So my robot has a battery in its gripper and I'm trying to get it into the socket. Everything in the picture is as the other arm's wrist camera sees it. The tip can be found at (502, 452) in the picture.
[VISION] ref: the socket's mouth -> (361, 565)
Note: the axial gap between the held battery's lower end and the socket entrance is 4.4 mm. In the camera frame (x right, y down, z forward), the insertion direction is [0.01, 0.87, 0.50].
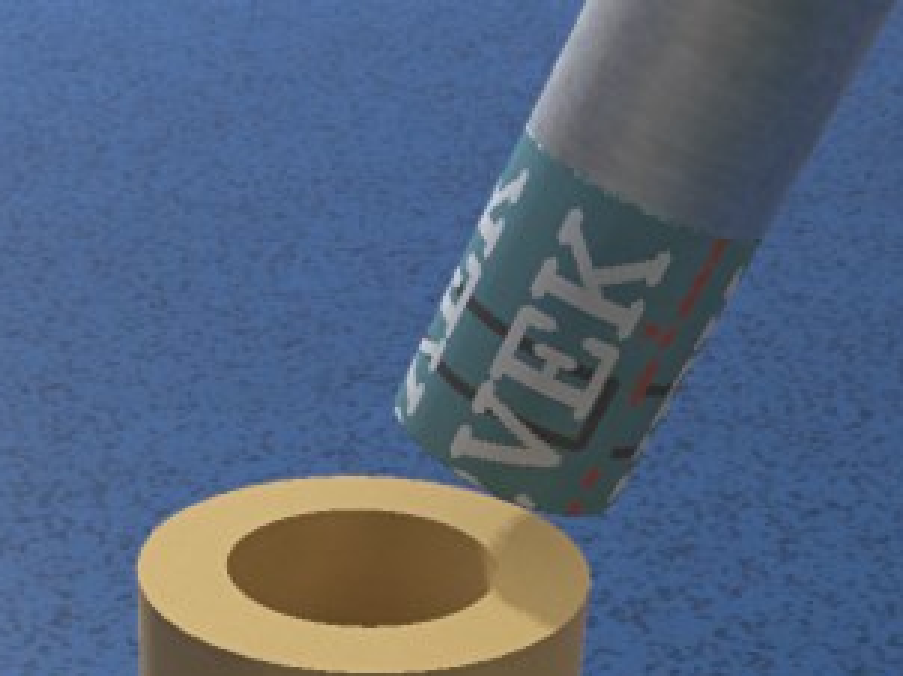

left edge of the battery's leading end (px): (392, 406)
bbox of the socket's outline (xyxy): [226, 509, 497, 627]
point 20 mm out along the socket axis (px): (371, 297)
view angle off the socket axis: 64°
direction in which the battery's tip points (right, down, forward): [-0.36, 0.78, 0.52]
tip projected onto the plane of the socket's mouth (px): (498, 506)
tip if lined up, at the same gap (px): (363, 509)
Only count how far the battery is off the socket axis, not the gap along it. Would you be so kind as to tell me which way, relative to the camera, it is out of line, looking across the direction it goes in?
Away from the camera
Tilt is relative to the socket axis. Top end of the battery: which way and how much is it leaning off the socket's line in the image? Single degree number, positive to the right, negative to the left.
22°
